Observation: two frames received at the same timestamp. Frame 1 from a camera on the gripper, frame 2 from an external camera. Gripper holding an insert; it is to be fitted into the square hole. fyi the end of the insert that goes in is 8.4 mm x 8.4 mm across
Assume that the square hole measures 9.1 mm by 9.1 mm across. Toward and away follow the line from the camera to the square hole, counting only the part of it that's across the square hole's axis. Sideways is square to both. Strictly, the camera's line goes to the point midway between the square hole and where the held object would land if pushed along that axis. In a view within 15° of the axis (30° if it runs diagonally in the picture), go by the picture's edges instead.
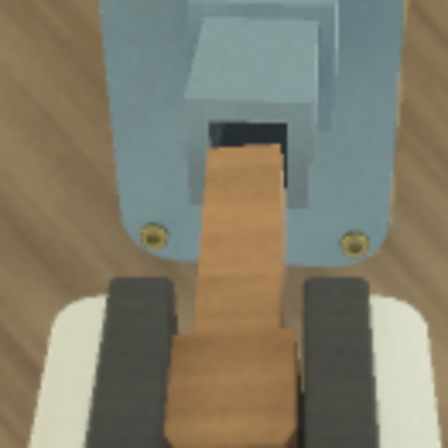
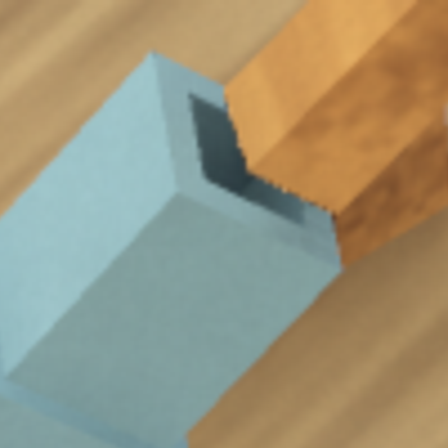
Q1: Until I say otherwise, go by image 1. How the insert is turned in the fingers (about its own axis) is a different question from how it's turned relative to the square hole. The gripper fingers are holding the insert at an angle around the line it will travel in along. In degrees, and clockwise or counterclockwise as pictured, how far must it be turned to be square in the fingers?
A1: 4.5 degrees, clockwise
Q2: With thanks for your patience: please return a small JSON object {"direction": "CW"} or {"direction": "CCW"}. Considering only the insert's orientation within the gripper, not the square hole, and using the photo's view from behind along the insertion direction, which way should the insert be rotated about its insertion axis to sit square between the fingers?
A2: {"direction": "CW"}
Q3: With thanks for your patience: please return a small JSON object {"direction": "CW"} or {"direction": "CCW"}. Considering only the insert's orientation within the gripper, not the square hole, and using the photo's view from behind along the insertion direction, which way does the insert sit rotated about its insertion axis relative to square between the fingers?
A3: {"direction": "CCW"}
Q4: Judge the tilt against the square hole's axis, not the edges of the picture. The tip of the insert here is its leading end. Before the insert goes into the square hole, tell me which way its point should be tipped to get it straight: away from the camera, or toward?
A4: Away
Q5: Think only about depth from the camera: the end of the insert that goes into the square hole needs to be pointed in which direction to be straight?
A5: Away from the camera
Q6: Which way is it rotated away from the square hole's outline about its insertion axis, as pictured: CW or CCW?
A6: CCW
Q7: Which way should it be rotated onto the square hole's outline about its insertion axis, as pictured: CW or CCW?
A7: CW
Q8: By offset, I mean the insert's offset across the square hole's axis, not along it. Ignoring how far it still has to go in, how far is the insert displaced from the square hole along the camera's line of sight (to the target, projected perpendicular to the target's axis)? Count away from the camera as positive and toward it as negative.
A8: +1.5 mm
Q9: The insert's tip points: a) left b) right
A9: a
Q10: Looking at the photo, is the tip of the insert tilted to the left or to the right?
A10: To the left.
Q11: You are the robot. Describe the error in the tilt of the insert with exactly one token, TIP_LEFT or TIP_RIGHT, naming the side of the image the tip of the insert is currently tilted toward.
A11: TIP_LEFT
